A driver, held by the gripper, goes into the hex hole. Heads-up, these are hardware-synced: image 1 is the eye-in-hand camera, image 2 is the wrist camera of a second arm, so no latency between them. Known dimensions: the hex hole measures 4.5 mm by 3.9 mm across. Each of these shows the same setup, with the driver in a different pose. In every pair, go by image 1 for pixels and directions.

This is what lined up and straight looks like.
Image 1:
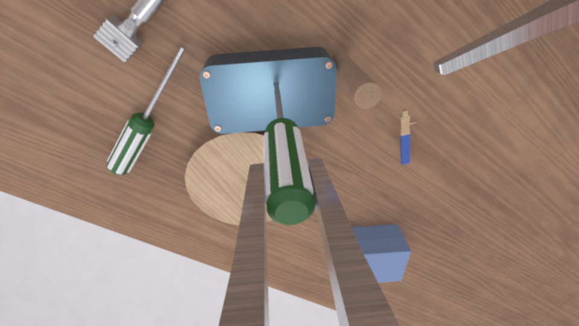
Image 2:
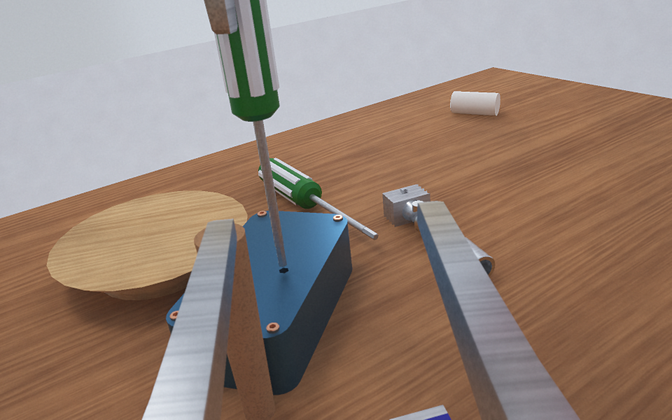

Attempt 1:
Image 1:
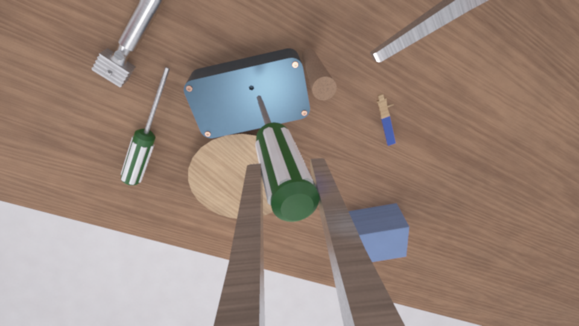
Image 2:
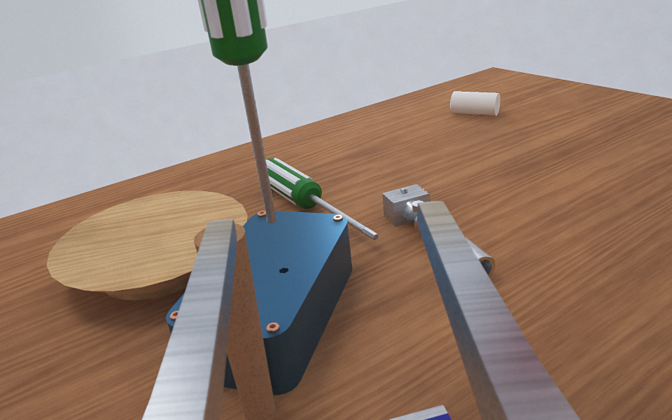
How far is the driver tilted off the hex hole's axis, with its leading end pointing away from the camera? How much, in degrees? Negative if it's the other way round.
5
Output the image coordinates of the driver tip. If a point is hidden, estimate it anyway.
(259, 97)
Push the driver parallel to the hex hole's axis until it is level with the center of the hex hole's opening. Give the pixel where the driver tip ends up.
(259, 83)

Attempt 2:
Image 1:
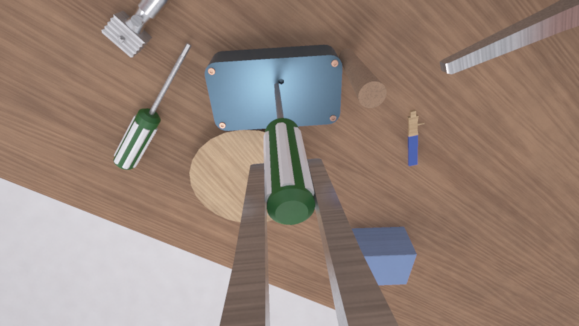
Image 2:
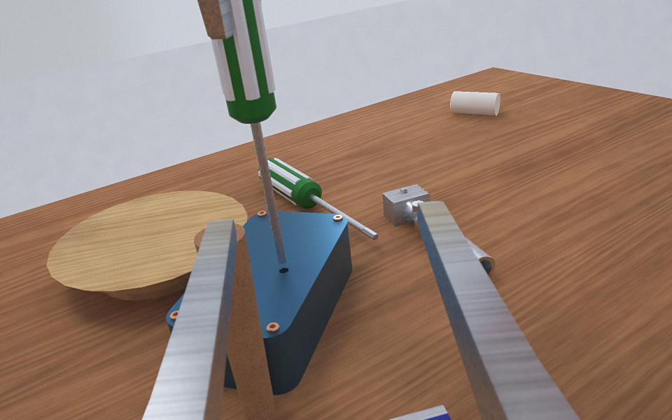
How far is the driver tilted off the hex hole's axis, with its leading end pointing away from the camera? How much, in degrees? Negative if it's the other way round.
0
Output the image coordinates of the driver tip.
(276, 85)
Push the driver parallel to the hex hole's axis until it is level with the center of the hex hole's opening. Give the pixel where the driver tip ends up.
(276, 84)

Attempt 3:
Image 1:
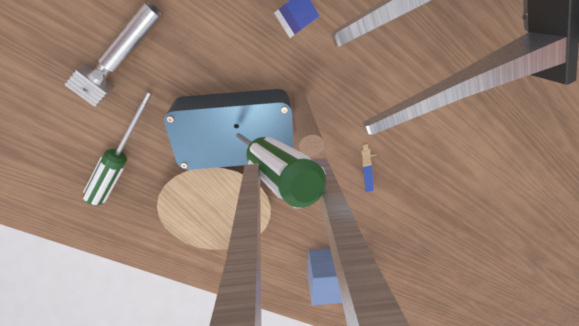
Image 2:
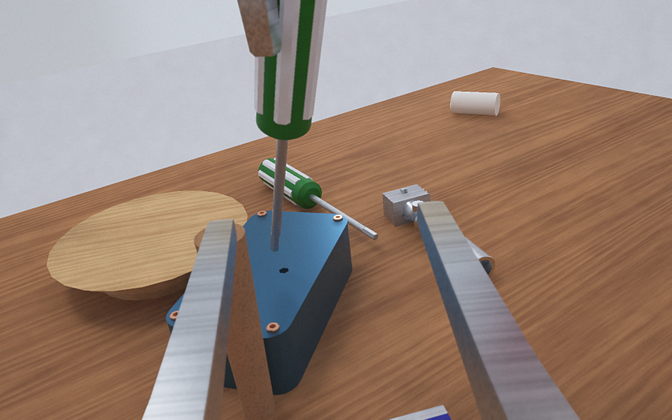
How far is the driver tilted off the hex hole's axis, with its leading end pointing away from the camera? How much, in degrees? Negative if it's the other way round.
23
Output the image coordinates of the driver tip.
(238, 135)
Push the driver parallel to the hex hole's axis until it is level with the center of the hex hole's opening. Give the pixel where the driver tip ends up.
(239, 127)

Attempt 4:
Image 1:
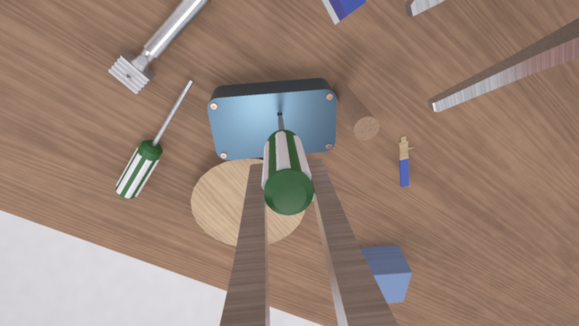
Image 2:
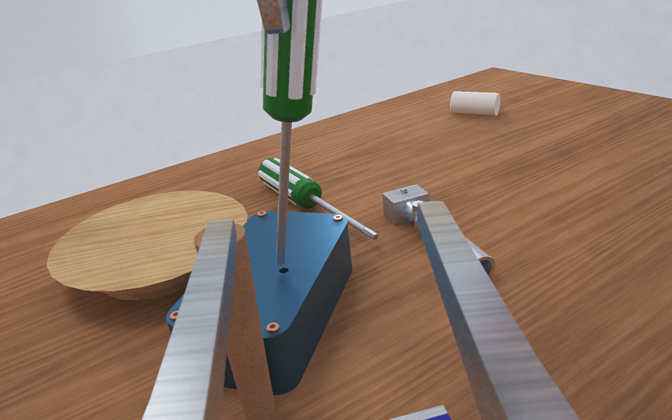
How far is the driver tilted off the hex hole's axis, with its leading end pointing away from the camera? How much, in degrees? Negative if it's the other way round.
11
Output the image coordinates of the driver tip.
(280, 117)
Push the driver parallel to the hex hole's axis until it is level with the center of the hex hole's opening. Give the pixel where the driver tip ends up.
(279, 115)
